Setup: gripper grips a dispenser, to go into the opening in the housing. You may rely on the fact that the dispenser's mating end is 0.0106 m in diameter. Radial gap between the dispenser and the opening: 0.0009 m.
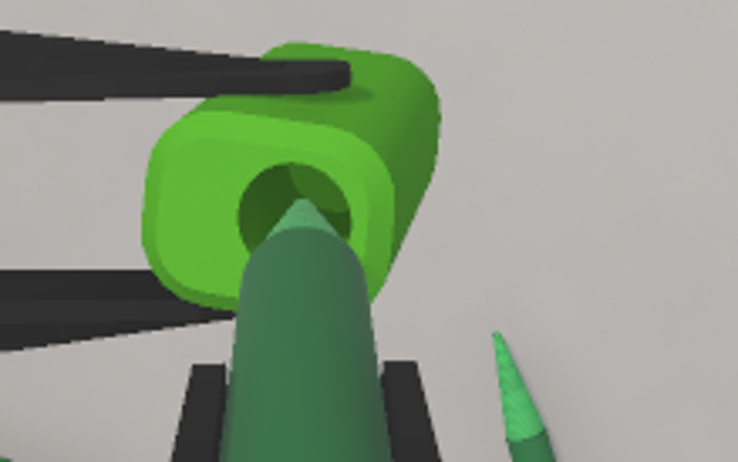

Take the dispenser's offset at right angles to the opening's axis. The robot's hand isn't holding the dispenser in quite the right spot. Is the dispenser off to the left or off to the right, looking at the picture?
It's off to the right.

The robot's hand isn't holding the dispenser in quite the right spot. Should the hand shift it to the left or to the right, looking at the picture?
It should shift it to the left.

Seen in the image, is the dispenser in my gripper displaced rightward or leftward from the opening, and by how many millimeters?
Rightward, 1 mm

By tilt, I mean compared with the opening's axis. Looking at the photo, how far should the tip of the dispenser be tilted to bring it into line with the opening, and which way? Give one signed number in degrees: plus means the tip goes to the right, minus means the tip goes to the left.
12°

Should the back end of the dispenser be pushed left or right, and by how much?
Left, 12°

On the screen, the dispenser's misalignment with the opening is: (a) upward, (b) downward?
(a) upward

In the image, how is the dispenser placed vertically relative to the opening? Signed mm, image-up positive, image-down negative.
+2 mm
